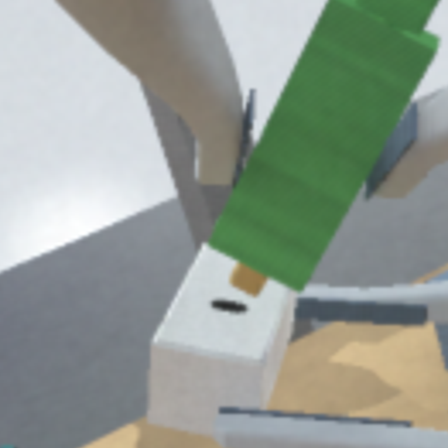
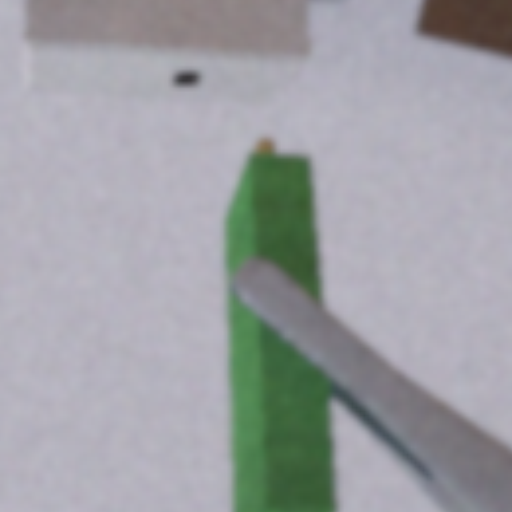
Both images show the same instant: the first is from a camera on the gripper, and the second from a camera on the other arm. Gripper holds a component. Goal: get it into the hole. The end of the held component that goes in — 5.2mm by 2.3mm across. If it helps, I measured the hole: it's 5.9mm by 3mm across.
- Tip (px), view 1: [243, 287]
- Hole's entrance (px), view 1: [229, 306]
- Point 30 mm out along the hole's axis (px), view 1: [245, 132]
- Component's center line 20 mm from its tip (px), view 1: [301, 178]
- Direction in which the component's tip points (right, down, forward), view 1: [-0.39, 0.74, 0.55]
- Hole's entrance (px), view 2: [186, 79]
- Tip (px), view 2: [262, 149]
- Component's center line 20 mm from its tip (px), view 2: [272, 303]
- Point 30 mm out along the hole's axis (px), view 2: [183, 327]
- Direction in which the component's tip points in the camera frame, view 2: [0.03, -0.83, 0.56]
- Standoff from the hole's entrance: 9.3 mm
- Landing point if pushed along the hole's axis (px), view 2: [262, 73]
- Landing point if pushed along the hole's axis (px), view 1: [238, 339]

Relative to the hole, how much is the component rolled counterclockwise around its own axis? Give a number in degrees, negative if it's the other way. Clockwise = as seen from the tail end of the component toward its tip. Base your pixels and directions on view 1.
-1

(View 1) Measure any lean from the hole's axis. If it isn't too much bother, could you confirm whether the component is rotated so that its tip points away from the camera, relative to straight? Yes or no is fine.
Yes

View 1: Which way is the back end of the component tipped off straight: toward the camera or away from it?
The back end is tipped toward the camera.

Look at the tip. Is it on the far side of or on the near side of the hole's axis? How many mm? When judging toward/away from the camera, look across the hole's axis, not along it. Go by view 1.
Near side, 9.0 mm

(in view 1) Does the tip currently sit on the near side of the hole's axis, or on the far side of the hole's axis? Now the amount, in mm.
Near side, 9.0 mm

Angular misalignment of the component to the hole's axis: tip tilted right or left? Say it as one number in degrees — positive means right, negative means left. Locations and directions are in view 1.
-18

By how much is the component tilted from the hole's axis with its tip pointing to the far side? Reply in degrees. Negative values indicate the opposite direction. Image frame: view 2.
18

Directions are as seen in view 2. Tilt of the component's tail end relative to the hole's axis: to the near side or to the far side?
Near side
